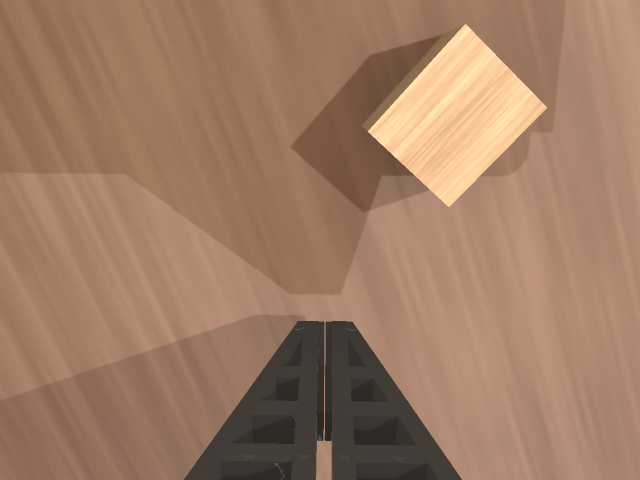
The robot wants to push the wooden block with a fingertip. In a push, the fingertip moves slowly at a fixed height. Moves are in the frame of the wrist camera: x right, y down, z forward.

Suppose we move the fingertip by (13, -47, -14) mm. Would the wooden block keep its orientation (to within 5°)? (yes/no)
no
